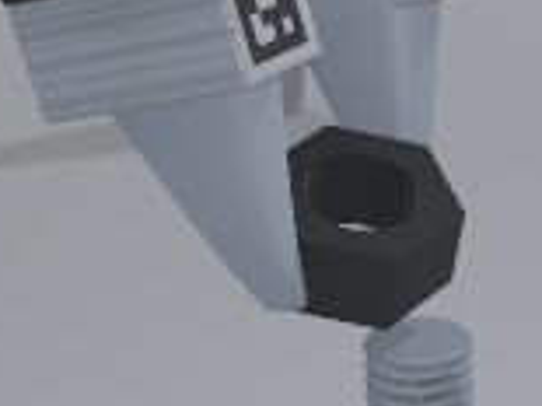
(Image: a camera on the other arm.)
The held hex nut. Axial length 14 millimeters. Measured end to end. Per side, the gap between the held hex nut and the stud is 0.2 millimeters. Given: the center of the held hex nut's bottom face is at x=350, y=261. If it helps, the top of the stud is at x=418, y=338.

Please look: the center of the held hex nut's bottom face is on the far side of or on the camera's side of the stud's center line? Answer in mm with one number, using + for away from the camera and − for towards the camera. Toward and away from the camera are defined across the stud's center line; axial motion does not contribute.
8.5
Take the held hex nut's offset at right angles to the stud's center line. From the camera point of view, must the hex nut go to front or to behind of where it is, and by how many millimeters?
To front, 8.5 mm
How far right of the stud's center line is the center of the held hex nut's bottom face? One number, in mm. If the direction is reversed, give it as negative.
-9.2
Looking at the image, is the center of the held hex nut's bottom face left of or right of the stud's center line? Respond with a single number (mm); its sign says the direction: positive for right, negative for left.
-9.2
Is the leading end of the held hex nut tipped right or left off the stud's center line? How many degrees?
Left, 9°
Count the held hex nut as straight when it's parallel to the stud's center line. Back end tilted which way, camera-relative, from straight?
Toward the camera.
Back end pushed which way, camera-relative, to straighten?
Away from the camera.
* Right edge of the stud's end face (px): x=468, y=335
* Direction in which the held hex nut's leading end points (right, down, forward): [-0.20, 0.73, 0.66]
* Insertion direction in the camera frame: [-0.01, 0.91, 0.41]
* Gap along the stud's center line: 8.6 mm
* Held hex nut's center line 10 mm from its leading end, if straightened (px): x=347, y=197
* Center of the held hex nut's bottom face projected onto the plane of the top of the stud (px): x=353, y=315
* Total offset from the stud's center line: 12.5 mm
